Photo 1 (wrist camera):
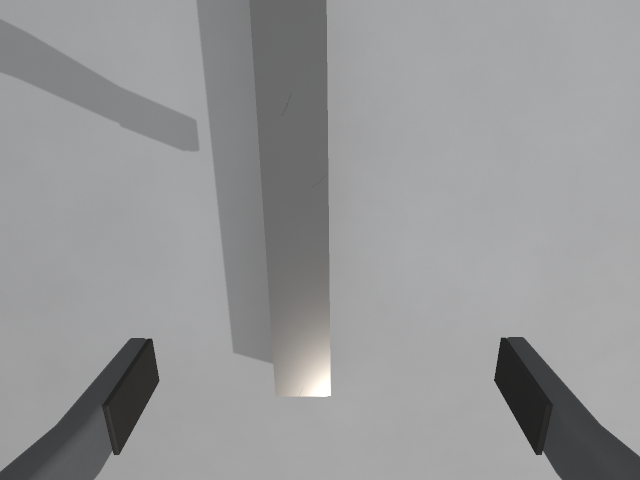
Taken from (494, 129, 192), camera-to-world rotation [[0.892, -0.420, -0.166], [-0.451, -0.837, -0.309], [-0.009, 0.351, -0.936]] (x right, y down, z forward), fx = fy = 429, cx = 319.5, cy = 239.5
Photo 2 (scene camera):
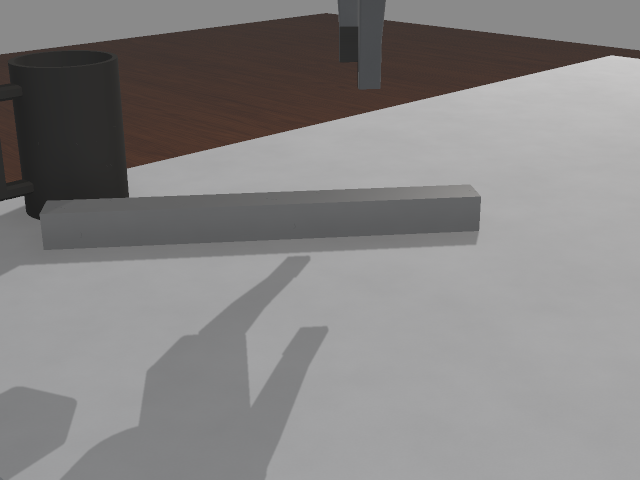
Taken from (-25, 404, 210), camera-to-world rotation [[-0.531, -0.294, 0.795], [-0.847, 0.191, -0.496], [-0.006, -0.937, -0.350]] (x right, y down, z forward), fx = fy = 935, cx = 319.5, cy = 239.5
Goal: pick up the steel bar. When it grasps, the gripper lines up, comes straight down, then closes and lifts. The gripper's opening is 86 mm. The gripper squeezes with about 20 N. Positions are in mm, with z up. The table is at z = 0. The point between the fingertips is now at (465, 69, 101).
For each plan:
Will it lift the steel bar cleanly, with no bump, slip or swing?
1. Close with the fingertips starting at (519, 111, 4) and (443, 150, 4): Yes.
